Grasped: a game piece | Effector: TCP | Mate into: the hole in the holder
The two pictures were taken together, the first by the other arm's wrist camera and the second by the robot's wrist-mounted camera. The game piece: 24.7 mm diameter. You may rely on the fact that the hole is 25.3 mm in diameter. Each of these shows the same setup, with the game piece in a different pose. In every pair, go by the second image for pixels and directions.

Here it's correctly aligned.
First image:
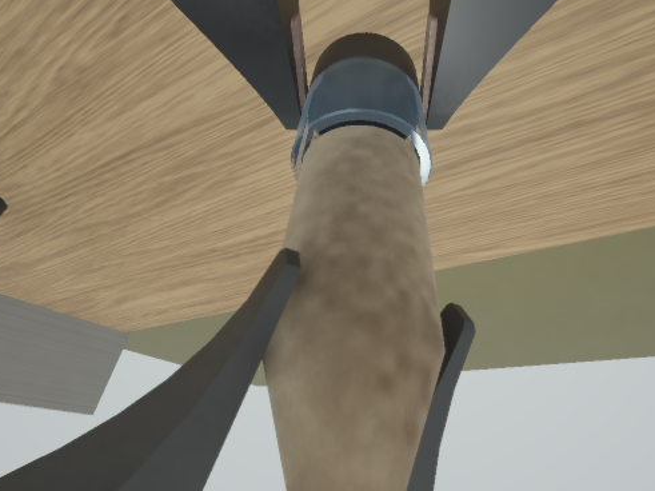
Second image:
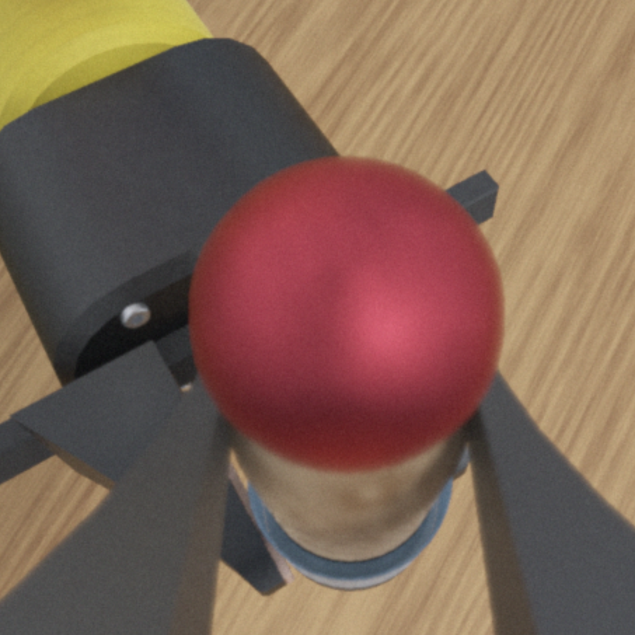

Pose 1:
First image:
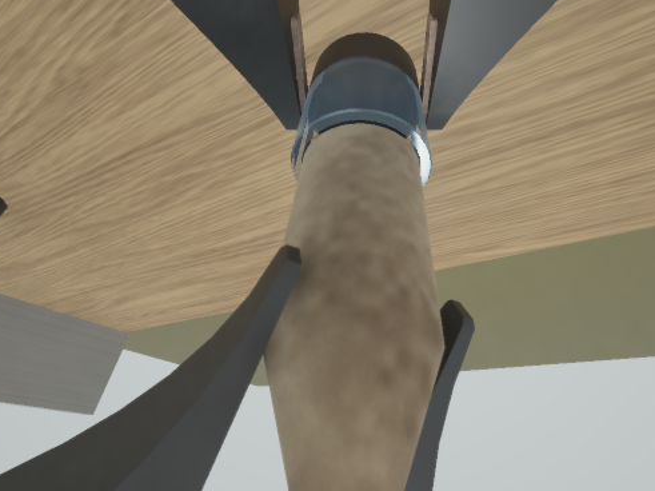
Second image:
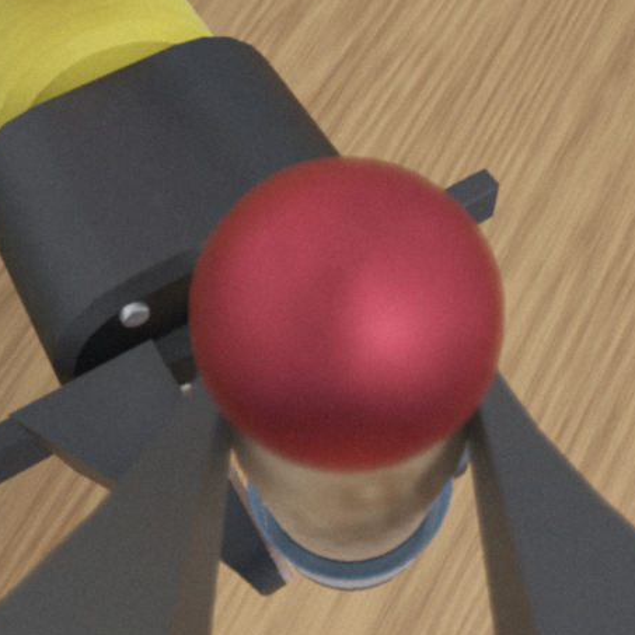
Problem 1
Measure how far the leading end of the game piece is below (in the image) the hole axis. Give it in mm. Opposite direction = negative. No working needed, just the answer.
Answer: 0.0

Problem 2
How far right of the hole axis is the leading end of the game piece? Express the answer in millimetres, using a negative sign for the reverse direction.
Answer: 0.0
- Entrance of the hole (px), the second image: [350, 472]

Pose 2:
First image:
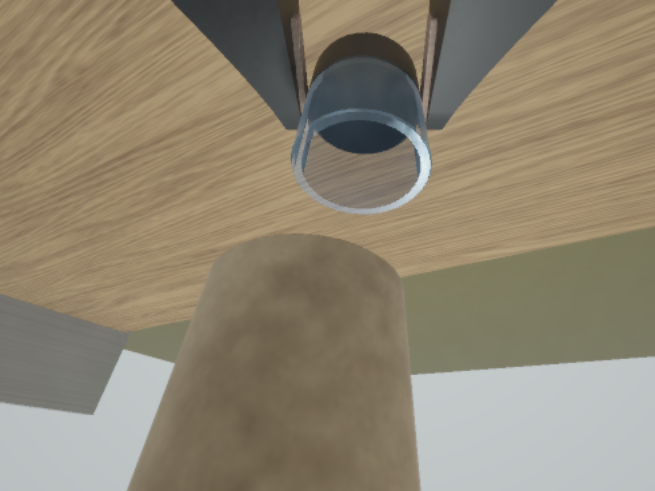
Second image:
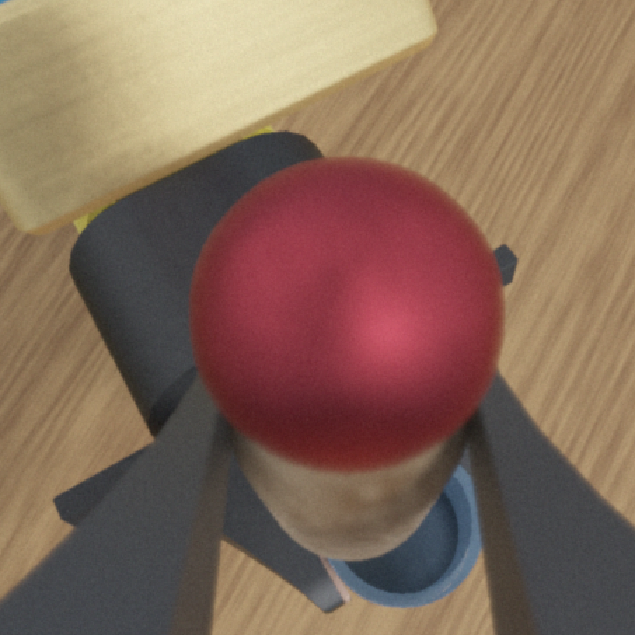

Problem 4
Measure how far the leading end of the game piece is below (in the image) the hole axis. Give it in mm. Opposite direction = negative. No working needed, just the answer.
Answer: -3.6

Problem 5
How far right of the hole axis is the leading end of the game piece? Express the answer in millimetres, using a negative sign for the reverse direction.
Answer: -9.0
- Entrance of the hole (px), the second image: [402, 520]

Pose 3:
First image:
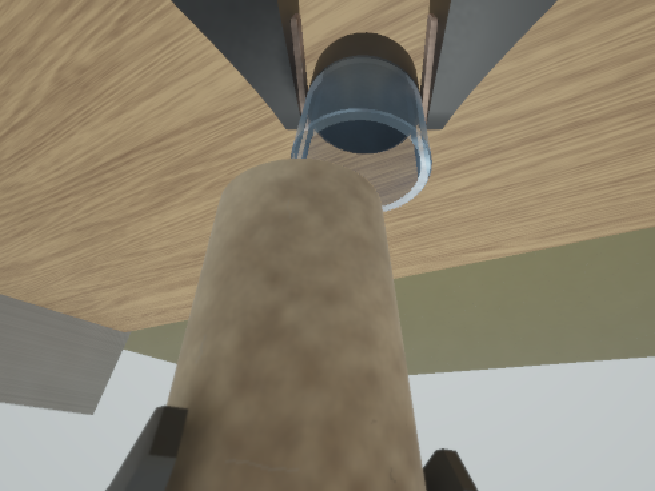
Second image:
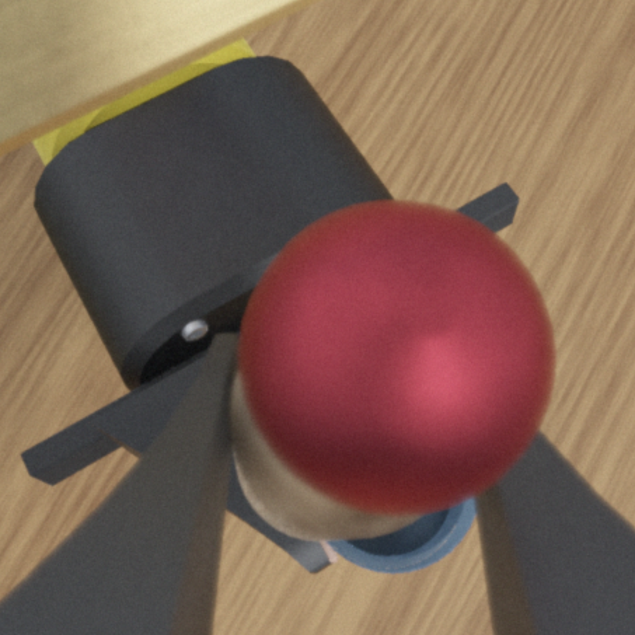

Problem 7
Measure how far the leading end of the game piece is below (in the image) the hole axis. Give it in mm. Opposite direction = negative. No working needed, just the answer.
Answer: -2.6

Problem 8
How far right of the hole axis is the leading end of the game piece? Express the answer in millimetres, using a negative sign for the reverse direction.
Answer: -11.4
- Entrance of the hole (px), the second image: [392, 480]

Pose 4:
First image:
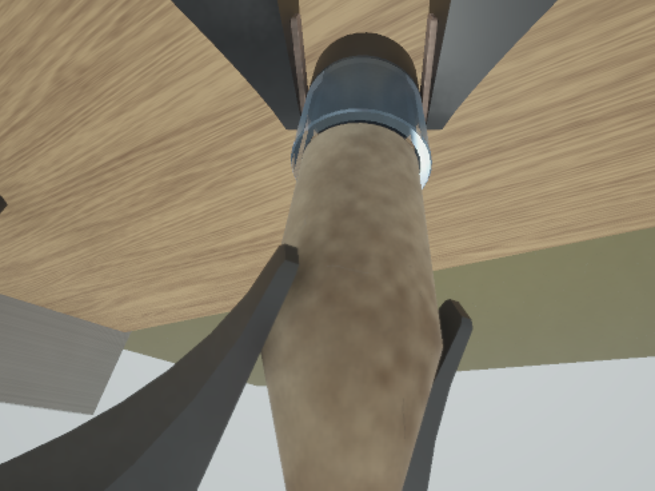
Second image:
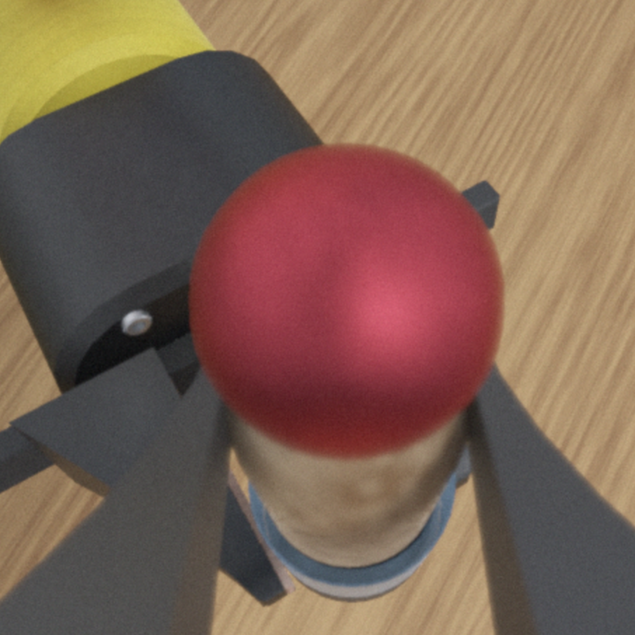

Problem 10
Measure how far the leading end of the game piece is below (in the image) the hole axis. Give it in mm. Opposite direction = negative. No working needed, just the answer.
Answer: 0.0

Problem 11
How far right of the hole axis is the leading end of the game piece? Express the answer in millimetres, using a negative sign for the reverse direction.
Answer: -0.3
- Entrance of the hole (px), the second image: [352, 477]
